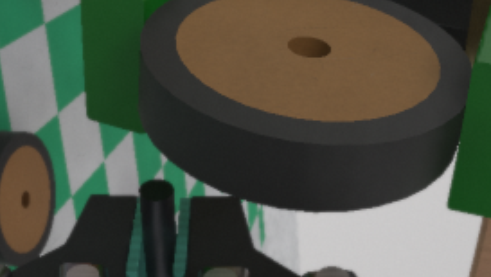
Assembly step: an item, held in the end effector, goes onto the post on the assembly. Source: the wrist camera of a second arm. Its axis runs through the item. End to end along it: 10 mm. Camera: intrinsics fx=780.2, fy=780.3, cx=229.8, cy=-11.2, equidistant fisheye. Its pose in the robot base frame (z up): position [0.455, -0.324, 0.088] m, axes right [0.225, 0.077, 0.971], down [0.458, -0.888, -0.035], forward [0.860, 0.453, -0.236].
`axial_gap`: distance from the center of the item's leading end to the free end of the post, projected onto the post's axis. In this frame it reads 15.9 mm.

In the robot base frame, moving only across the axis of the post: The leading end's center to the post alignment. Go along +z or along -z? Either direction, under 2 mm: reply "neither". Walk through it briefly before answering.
Move right ≈ -19.4 mm, along [0.23, 0.09, 0.97]
Move farther from the camera ≈ 3.8 mm, along [0.59, 0.78, -0.21]
z: -19.4 × 0.97 + 3.8 × -0.21 = -19.6 mm
Answer: -z

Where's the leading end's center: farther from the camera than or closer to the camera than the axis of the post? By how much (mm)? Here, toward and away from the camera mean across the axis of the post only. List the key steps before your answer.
Leading end at [299, 112], post at [156, 189]
Gap along the axis ≈ 15.9 mm
Pushed straight on, it lands at [293, 206]
Its miss has a component of 17.2 px closer to the camera
Scale that way ≈ 4.49 px/mm
Offset = 17.2 / 4.49 = 3.8 mm
Answer: 3.8 mm closer

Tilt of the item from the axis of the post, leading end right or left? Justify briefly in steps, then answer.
Leading end at [299, 112]
10 mm back along its center line: [309, 44]
If it were straight, that would be at [302, 44]
The difference has a component of 7.0 px right
At about 8.11 px/mm, that's 7.0 / 8.11 = 0.9 mm
Its back end leans asin(0.9 / 10) = 5° that way, so its leading end points left
Answer: Left

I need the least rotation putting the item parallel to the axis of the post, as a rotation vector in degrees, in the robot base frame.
[-3, -4, 1]

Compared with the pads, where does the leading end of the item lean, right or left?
Left

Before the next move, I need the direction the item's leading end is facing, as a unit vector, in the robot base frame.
[0.75, -0.63, -0.21]

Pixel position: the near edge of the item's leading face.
[315, 217]

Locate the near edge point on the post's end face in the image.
[155, 201]
